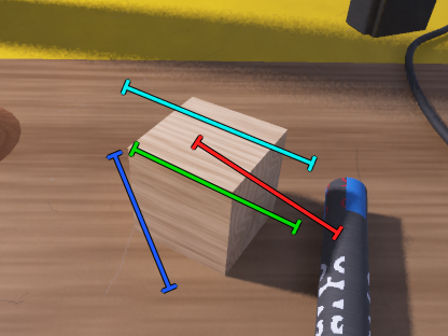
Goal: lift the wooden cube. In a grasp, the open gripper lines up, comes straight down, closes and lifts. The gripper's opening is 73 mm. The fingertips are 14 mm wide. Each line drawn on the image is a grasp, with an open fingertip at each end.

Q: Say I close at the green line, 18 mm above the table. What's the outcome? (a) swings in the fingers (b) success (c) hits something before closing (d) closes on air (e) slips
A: b
